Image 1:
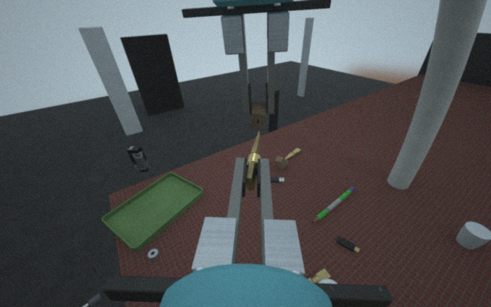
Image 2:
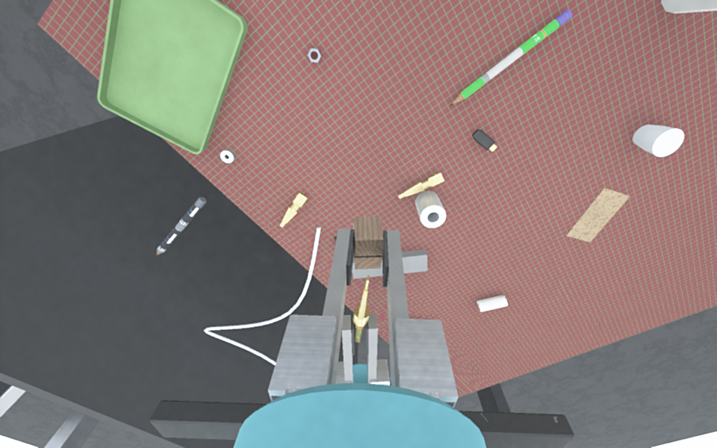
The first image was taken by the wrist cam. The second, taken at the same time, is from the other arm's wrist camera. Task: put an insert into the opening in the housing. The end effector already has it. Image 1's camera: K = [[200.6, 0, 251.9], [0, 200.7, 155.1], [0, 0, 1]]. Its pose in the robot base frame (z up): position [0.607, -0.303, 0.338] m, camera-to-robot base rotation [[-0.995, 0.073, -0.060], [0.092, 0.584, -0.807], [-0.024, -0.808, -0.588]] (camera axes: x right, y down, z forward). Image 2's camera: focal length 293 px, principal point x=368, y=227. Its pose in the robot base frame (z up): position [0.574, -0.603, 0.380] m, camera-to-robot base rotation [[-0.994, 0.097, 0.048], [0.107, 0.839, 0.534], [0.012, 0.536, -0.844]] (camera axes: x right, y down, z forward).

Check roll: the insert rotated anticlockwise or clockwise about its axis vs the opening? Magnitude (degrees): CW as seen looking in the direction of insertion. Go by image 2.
Hard to tell from this view: somewhere between 6° clockwise and 31° anticlockwise. A closer look or another angle would help.

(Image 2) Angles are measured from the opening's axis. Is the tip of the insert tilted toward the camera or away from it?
away

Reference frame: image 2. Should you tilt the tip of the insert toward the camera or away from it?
toward

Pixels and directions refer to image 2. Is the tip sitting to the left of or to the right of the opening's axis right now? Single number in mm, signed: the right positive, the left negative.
1.7

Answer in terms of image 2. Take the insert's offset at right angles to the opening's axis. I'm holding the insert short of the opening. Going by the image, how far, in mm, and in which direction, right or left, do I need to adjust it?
1.7 mm, left

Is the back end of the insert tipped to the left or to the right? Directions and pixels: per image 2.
left

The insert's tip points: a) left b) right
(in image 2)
b

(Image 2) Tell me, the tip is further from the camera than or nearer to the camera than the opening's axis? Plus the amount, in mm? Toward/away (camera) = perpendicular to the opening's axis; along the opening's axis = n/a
0.1 mm nearer

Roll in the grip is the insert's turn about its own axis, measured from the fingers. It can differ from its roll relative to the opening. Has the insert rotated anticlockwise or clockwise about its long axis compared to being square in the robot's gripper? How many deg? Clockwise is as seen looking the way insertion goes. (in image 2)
Hard to tell from this view: somewhere between 12° clockwise and 25° anticlockwise. A closer look or another angle would help.
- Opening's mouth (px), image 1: x=258, y=121
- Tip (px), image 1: x=259, y=133
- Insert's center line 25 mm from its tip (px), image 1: x=256, y=149
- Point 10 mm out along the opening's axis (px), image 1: x=257, y=127
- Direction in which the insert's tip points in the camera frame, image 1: [0.13, -0.67, 0.73]
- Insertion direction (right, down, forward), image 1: [0.05, -0.71, 0.70]
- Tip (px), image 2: x=368, y=278
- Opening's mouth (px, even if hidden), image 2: x=366, y=257
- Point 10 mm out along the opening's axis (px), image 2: x=366, y=268
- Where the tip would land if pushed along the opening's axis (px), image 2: x=369, y=257
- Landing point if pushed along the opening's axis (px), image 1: x=259, y=121
